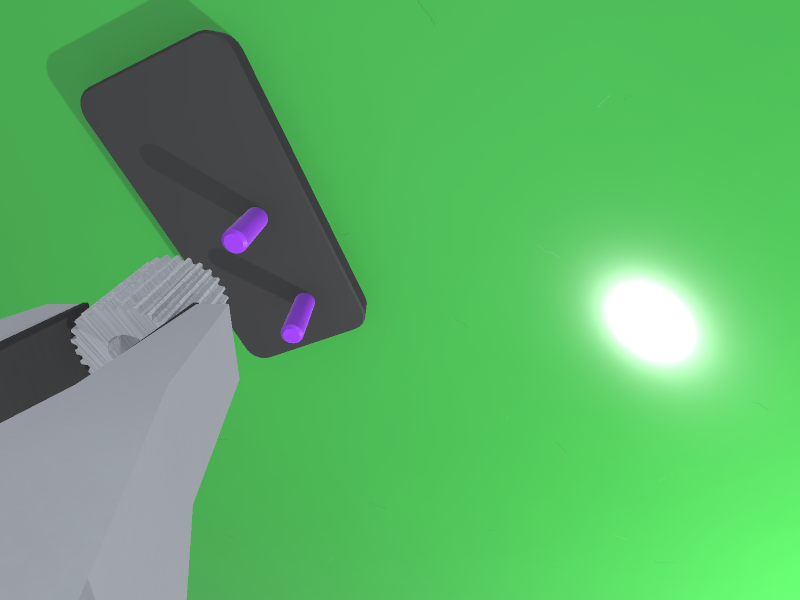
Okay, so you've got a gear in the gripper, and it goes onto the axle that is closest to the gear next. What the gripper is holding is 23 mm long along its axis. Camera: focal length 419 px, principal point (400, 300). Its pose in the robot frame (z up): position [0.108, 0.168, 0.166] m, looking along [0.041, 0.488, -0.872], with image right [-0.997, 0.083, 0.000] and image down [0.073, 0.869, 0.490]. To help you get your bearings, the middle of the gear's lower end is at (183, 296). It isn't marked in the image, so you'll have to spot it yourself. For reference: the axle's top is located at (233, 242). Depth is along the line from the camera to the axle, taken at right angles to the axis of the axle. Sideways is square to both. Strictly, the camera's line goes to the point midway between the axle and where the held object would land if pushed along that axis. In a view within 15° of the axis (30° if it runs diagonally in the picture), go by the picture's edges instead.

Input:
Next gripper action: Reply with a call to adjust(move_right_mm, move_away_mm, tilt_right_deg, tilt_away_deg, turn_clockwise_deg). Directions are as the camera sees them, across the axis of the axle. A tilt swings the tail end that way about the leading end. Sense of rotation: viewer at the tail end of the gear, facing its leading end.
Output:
adjust(0.0, 0.1, 0, 0, 0)

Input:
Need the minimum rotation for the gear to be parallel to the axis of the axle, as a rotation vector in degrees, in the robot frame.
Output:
[0, 0, 0]

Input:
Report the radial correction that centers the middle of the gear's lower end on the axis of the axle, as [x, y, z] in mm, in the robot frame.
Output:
[0.1, 0.1, 0.0]

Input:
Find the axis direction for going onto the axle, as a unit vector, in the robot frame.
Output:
[0.00, 0.00, -1.00]

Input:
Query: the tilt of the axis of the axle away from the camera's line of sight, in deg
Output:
30 degrees

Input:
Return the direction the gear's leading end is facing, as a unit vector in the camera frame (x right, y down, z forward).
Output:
[0.00, -0.49, 0.87]

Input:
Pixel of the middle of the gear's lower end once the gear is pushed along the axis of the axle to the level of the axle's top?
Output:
(233, 242)

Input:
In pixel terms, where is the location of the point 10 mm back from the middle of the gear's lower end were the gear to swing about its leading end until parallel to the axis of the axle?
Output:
(163, 317)
